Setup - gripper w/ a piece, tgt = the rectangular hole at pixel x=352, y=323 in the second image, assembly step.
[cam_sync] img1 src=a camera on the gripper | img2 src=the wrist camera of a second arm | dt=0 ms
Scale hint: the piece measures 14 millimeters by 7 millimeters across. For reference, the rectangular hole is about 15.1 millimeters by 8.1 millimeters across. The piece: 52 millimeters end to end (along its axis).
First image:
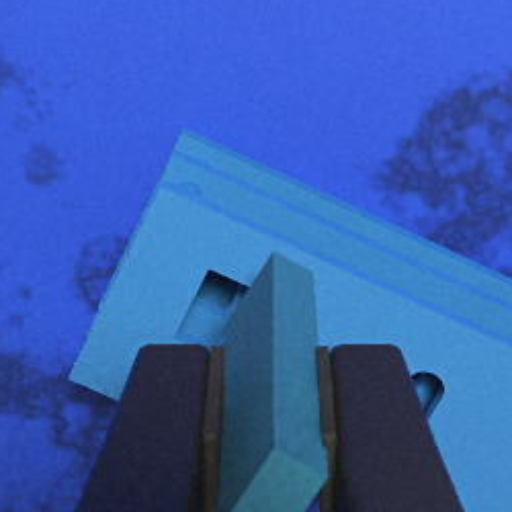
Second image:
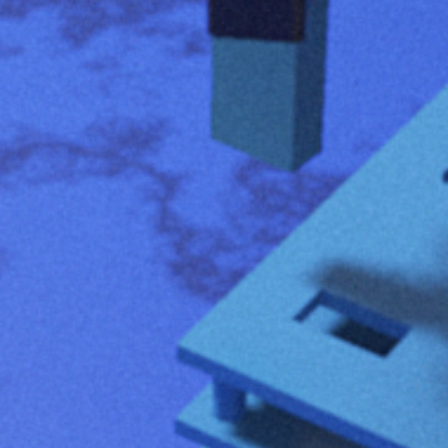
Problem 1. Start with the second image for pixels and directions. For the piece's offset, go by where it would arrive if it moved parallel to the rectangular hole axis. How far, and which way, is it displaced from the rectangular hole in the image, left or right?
14 mm left
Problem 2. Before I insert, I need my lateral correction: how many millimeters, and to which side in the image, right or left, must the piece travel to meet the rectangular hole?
14 mm, right
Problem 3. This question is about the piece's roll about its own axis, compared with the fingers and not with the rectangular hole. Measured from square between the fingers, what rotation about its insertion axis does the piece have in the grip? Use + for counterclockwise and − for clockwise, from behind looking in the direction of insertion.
-30°
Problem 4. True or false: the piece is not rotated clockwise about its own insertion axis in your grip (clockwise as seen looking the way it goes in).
False
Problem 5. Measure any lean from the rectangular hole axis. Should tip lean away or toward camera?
away
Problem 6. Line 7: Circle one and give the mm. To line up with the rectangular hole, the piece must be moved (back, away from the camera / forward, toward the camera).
Forward, toward the camera, 12 mm
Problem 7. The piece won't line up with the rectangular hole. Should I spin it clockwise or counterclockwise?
Spin it 6° counterclockwise.
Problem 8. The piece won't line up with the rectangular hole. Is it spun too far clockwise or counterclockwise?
It's spun 6° too far clockwise.
